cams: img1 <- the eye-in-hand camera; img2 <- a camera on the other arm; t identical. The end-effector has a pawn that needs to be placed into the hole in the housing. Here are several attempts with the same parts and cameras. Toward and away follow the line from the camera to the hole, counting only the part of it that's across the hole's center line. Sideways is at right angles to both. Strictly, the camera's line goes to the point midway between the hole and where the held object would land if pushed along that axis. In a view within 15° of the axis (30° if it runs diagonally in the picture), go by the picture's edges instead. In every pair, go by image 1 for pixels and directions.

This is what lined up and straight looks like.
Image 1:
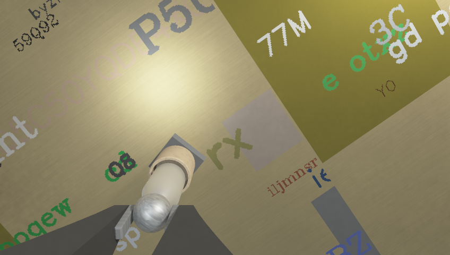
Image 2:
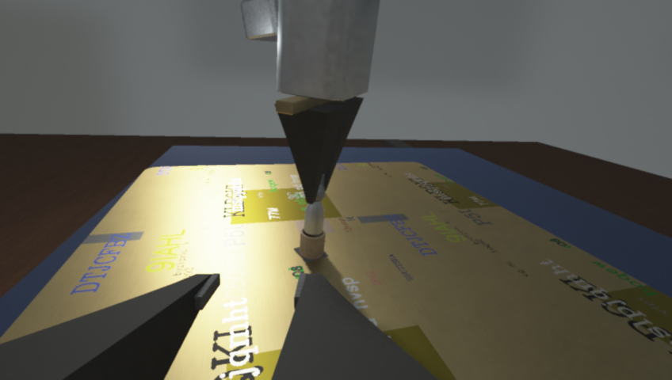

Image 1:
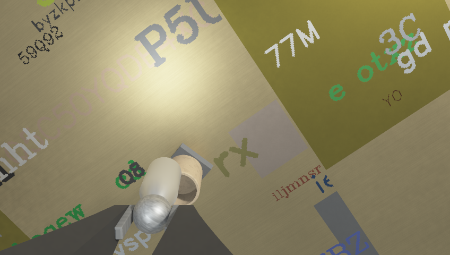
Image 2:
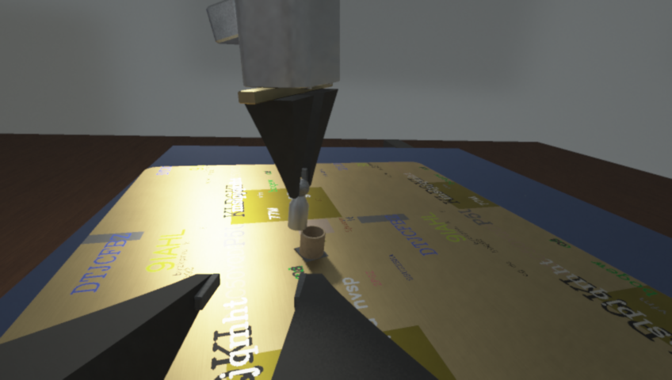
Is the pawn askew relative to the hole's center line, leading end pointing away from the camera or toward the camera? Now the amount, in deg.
1.1° away
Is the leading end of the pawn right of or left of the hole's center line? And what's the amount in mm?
8.6 mm left
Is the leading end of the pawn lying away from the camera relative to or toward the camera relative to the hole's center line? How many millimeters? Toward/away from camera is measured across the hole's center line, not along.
8.8 mm toward
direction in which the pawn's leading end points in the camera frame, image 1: [-0.05, -0.31, 0.95]

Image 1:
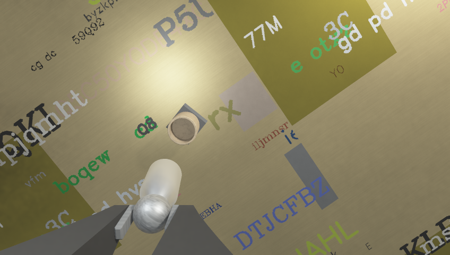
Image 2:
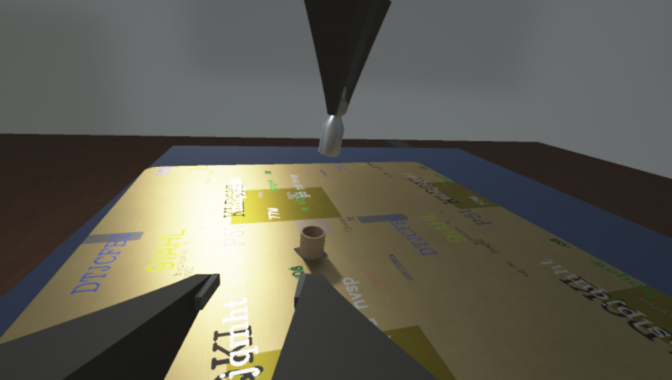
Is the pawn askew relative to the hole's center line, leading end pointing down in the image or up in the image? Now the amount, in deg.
5.2° up
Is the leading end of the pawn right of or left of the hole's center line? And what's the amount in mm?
1.1 mm right
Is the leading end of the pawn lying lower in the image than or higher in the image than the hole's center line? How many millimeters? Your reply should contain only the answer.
5.9 mm lower
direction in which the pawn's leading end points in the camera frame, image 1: [-0.05, -0.28, 0.96]
